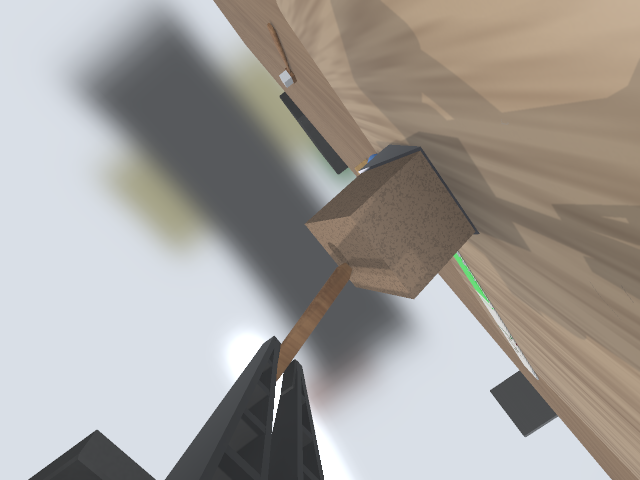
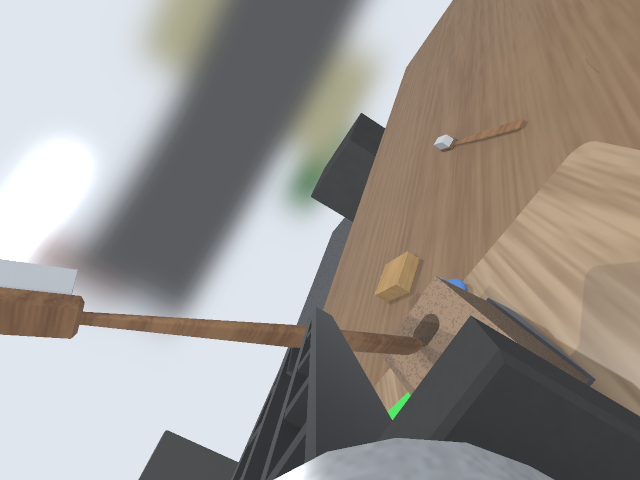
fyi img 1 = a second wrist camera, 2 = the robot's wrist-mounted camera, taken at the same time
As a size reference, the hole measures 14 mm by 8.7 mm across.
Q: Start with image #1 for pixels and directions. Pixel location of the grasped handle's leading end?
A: (348, 266)

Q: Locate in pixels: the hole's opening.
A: (338, 254)

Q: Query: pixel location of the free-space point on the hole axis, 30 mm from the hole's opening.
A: (290, 300)

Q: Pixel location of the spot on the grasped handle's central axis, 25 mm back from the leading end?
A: (315, 311)

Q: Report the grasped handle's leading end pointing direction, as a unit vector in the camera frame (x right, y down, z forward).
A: [0.58, -0.77, 0.26]

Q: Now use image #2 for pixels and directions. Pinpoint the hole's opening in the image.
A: (425, 330)

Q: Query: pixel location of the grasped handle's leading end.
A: (418, 346)

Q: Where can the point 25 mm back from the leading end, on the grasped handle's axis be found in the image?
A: (367, 342)

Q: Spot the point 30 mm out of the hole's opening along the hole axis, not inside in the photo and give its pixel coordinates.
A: (370, 310)

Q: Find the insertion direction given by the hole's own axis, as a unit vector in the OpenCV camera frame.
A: [0.76, 0.35, 0.54]

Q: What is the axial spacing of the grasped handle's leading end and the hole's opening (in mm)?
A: 1

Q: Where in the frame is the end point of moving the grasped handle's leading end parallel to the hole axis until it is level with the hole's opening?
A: (419, 347)

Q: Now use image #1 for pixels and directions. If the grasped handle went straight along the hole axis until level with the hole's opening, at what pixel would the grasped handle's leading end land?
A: (349, 265)

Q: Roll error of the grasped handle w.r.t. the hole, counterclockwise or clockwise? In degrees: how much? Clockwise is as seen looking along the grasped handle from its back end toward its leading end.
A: 16° clockwise

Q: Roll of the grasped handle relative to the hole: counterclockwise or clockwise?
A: clockwise

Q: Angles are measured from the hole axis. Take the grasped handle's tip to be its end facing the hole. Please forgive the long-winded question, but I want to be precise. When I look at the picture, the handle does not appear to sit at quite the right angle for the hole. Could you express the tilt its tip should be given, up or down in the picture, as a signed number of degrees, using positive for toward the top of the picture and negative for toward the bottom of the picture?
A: -9°

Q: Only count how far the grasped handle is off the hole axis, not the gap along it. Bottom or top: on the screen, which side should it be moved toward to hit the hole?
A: top

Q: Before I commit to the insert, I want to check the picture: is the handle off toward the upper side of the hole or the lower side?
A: It's off toward the lower side in the picture.

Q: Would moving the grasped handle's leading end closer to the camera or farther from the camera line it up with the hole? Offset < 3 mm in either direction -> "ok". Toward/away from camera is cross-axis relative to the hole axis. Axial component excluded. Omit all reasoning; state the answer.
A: ok

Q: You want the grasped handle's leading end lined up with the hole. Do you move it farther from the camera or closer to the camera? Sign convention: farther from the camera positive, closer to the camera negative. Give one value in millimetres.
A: 0

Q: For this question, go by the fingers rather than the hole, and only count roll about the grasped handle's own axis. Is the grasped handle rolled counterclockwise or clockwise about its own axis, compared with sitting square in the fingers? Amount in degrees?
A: 16° clockwise

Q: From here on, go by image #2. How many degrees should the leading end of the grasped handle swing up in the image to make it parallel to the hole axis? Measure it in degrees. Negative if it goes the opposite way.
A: -9

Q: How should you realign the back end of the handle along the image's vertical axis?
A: Tilt it up
